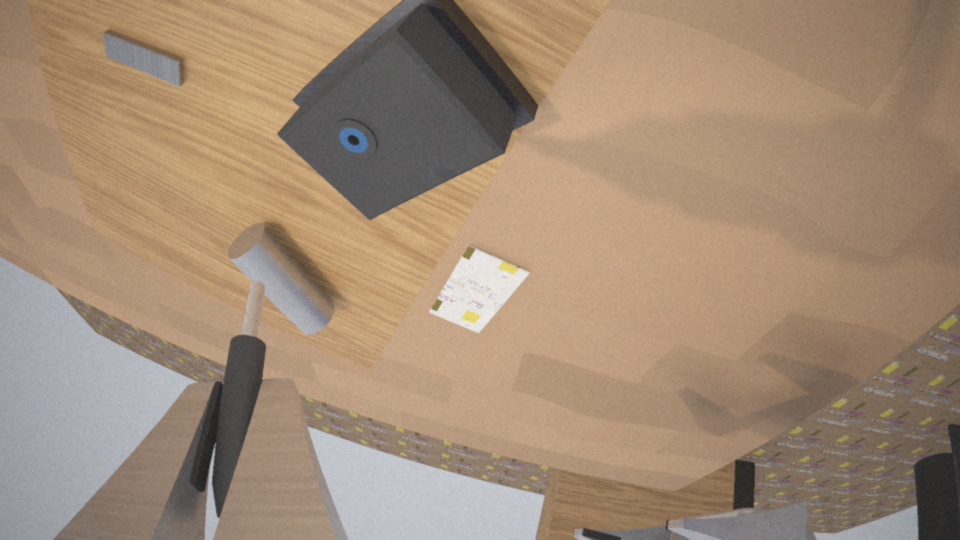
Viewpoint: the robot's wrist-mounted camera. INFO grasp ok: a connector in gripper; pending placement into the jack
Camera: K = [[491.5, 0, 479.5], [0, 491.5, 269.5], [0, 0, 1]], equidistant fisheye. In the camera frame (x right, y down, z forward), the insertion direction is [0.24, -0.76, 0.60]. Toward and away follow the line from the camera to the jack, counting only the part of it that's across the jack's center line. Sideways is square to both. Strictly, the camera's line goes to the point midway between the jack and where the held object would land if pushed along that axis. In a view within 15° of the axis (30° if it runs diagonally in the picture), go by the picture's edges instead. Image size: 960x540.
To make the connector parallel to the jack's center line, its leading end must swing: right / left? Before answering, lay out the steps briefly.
Leading end at (258, 284)
30 mm back along its center line: (241, 390)
If it were straight, that would be at (203, 384)
The difference has a component of 35.4 px right
At about 4.29 px/mm, that's 35.4 / 4.29 = 8.3 mm
Its tail end leans asin(8.3 / 30) = 16° that way, so its leading end points left
Answer: right
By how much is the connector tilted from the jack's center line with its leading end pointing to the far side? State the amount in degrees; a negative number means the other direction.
14
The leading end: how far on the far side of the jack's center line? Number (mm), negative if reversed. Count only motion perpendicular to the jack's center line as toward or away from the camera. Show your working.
Leading end at (258, 284), jack at (353, 140)
Gap along the axis ≈ 62.1 mm
Pushed straight in, it lands at (352, 138)
Its miss has a component of 1.2 px to the near side
Scale that way ≈ 2.1 px/mm
Offset = 1.2 / 2.1 = 0.6 mm
Answer: -0.6
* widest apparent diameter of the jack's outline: 13 px
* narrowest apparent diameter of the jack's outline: 9 px
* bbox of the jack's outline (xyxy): [347, 134, 359, 145]
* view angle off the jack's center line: 46°
